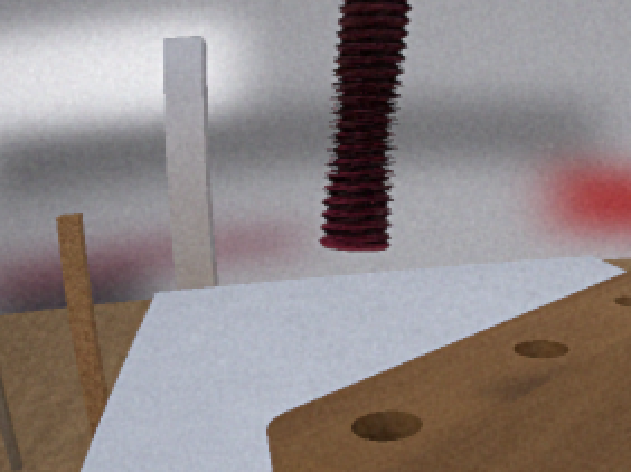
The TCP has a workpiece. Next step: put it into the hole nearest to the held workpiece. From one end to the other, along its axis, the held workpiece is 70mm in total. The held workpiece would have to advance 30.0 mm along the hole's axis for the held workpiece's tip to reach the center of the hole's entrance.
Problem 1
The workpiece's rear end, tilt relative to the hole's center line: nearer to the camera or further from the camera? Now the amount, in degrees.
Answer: further, 2°
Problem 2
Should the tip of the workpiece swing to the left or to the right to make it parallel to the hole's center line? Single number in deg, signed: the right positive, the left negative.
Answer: 6
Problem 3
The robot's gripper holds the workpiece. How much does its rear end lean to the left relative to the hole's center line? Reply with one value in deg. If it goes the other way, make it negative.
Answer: -6
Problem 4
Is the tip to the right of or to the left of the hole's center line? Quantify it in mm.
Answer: left, 3.7 mm
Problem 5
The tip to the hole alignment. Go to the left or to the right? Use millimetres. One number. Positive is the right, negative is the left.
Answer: 3.7
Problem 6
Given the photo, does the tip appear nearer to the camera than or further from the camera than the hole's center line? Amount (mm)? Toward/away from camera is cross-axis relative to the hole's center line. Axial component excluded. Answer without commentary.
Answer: further, 4.3 mm
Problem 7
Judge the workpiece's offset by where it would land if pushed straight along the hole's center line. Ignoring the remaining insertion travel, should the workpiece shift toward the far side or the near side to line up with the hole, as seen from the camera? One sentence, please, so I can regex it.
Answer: It should shift toward the near side.
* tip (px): (354, 246)
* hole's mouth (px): (386, 425)
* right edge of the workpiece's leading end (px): (389, 248)
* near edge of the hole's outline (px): (388, 441)
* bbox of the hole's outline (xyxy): [351, 410, 422, 441]
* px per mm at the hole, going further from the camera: 2.5
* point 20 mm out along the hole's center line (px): (380, 311)
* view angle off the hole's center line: 65°
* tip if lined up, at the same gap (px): (377, 250)
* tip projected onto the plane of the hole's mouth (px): (365, 416)
